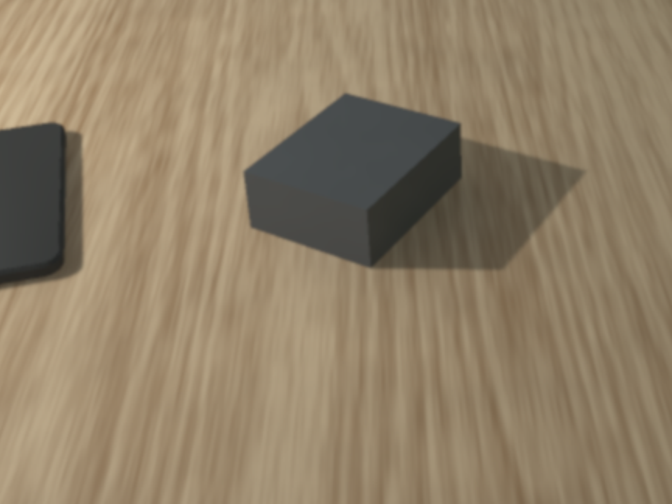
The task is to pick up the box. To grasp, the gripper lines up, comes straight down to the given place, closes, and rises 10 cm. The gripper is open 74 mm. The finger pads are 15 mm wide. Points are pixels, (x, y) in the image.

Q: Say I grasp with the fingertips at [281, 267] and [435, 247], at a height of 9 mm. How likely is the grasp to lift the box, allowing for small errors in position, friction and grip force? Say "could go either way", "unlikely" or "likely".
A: unlikely
